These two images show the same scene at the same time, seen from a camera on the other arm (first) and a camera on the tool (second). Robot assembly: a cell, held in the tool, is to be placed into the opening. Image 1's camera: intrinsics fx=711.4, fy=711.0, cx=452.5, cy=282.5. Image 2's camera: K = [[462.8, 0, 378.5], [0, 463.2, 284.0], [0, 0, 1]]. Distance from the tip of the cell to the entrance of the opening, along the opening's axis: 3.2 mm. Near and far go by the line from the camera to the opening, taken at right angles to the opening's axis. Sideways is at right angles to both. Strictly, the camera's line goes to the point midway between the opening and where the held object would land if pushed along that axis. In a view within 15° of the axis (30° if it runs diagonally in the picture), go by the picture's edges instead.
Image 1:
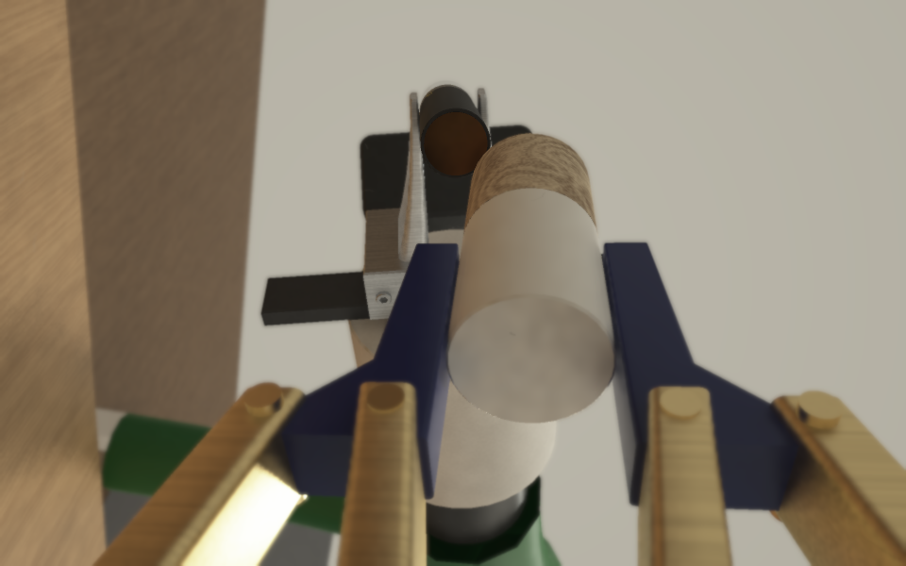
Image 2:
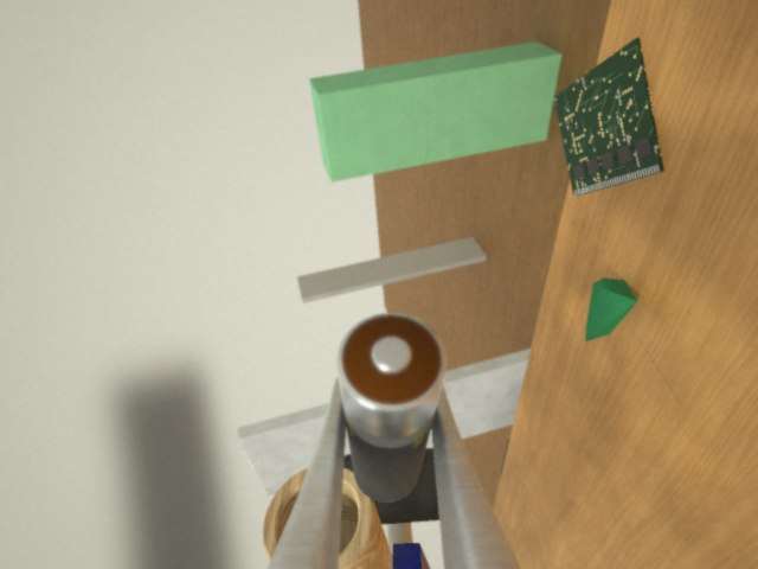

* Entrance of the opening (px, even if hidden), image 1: (530, 187)
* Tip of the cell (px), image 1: (455, 144)
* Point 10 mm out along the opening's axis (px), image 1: (530, 166)
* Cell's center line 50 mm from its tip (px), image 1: (445, 107)
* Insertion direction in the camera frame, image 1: [-0.09, 0.57, -0.82]
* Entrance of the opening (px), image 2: (318, 517)
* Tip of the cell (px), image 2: (386, 467)
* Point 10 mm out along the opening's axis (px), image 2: (306, 496)
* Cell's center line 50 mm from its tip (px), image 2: (391, 357)
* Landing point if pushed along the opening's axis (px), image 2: (388, 474)
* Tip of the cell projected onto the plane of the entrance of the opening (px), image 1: (454, 150)
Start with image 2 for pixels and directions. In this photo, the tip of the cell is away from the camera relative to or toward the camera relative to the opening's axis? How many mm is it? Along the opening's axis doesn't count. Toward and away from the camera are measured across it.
Away, 1 mm
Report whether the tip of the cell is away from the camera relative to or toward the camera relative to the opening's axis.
Away
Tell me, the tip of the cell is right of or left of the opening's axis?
Right
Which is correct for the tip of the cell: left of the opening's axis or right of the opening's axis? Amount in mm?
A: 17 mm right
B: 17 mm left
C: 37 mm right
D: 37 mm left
A
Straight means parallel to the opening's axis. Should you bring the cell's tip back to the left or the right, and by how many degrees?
The right, 3°
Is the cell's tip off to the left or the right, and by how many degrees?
The left, 3°
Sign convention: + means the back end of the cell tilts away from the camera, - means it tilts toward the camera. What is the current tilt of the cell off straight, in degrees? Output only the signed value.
-15
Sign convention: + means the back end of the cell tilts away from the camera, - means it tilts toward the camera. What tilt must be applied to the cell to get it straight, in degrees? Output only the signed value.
+15
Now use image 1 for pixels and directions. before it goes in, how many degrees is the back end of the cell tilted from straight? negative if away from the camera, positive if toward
-13°
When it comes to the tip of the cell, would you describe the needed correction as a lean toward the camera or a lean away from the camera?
Away
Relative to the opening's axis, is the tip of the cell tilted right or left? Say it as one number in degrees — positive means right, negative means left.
7
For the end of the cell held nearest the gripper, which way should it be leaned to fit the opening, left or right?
right
